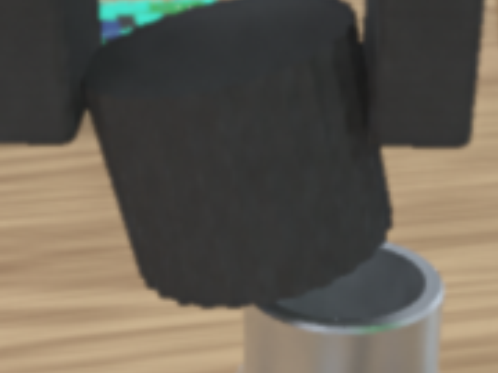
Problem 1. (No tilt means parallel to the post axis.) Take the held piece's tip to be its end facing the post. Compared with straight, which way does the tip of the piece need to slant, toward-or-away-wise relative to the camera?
Toward the camera
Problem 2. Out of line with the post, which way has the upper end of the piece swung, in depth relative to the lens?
Toward the lens
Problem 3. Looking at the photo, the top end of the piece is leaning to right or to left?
left
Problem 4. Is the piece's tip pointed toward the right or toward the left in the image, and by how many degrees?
Toward the right, 12.2°
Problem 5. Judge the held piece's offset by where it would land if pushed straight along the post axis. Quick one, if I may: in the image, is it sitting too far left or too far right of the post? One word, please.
left
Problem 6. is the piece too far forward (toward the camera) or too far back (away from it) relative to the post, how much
too far back, 3.3 mm
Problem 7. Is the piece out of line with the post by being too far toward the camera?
No
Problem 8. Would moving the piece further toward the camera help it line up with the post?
Yes
